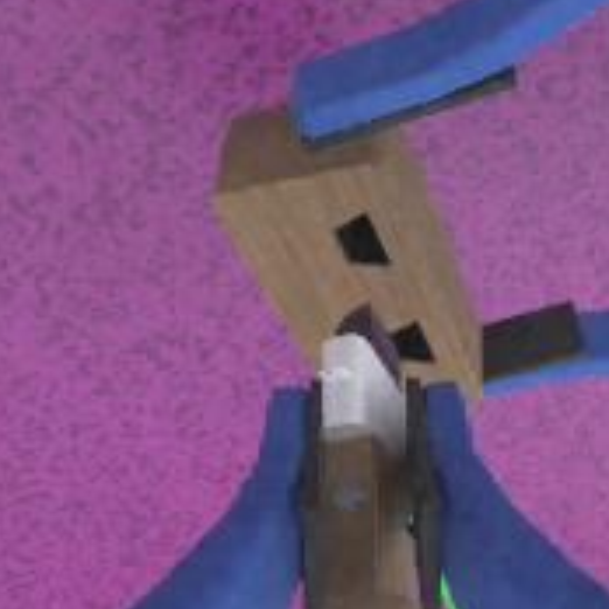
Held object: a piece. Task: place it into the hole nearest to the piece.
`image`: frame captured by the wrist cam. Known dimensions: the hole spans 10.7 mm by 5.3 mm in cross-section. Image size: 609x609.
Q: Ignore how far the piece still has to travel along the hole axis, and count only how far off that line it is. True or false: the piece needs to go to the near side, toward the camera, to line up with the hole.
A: False
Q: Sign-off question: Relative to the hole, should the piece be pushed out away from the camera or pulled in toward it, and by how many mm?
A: Out away from the camera, 5.4 mm
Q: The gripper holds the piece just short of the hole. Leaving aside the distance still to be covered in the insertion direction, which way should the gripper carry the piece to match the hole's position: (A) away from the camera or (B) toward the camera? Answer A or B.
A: A
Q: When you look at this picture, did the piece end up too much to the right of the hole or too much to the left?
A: right
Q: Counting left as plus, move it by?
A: 1.5 mm
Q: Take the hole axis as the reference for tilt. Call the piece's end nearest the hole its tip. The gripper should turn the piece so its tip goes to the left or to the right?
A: So the tip goes to the right.
